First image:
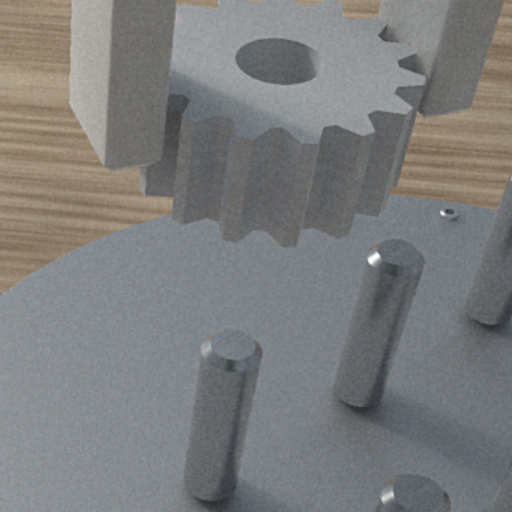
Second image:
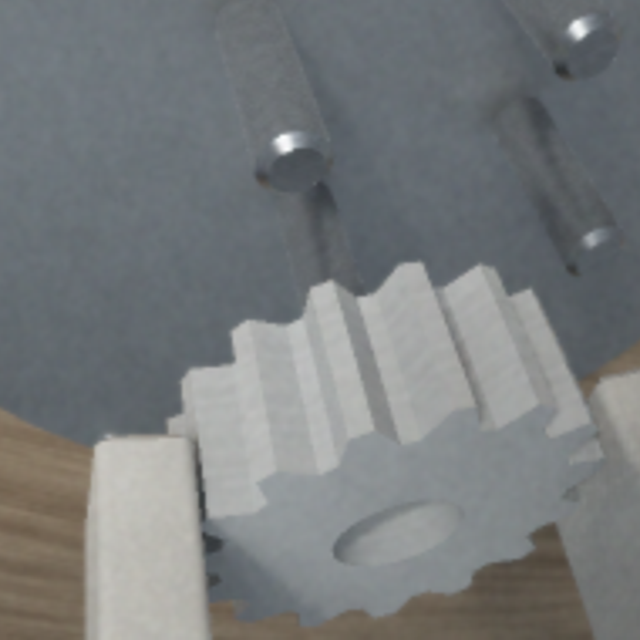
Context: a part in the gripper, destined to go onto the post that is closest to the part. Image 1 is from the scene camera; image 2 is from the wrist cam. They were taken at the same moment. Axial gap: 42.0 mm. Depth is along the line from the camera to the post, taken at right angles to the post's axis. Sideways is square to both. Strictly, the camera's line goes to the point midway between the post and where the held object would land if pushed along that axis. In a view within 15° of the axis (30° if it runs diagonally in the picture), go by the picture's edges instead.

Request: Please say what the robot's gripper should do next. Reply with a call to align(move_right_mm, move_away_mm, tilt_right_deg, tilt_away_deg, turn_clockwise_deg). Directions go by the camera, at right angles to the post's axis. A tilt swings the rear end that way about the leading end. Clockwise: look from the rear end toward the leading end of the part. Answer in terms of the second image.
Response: align(0.1, 0.3, 0, 0, 0)
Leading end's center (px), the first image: (262,162)
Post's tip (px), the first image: (232,344)
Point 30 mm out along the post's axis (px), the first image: (253,220)
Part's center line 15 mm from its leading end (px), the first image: (275,83)
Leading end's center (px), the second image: (363,398)
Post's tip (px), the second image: (296,171)
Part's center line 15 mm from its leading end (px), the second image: (390,504)
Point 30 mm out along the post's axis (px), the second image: (342,324)
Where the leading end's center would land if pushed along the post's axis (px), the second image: (296,169)
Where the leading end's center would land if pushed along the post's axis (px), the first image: (231,343)
